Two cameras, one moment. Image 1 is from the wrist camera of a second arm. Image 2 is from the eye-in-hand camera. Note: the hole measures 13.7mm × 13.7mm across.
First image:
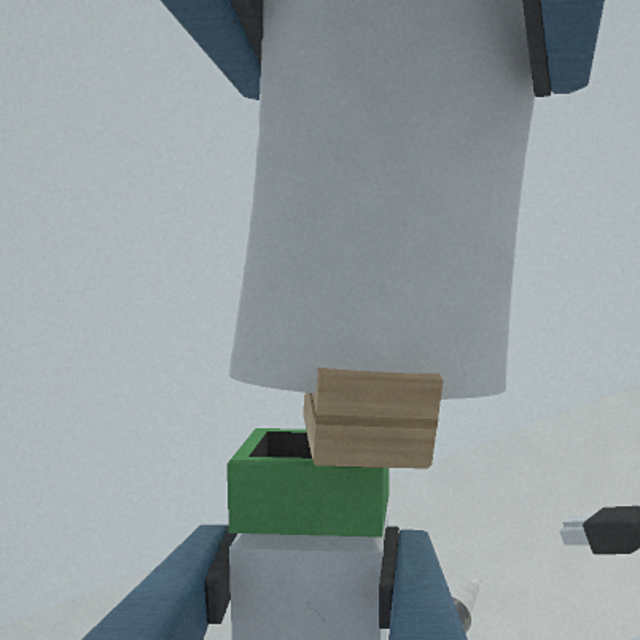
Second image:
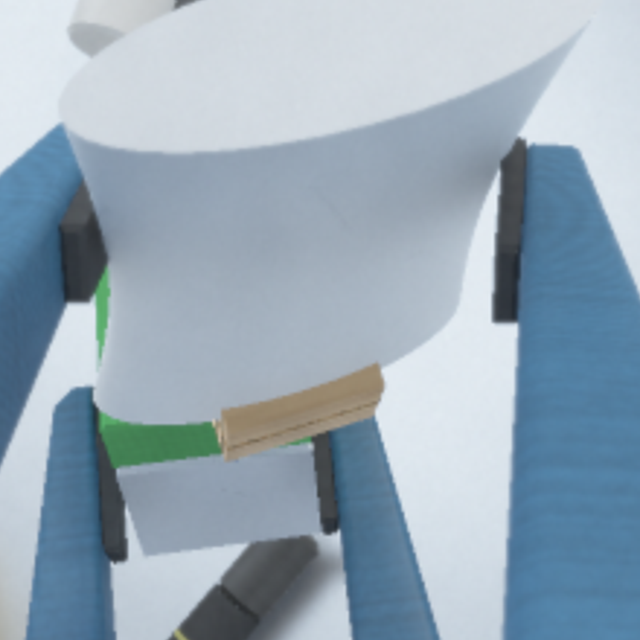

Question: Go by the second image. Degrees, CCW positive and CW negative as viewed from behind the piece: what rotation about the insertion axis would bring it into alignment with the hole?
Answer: -12°

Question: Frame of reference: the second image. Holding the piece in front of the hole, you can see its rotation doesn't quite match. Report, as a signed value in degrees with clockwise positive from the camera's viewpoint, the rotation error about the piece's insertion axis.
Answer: -12 degrees

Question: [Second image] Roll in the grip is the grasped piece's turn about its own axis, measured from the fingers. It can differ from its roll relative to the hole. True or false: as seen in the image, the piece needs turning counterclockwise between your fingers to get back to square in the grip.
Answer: False

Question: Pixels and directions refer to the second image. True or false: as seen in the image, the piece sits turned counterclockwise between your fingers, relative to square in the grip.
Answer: True

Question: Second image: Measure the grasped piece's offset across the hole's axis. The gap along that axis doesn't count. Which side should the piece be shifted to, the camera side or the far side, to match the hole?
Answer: The far side, 6.6 mm.

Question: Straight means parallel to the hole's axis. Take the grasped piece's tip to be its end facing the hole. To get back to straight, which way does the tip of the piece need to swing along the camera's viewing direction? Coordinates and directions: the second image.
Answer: Toward the camera

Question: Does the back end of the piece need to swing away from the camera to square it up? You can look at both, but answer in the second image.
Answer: Yes

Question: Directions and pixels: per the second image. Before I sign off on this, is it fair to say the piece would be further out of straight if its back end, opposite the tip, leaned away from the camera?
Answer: No

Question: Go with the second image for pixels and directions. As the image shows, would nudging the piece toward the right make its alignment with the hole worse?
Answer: Yes

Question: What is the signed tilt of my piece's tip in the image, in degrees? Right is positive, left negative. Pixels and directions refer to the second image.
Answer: -5°
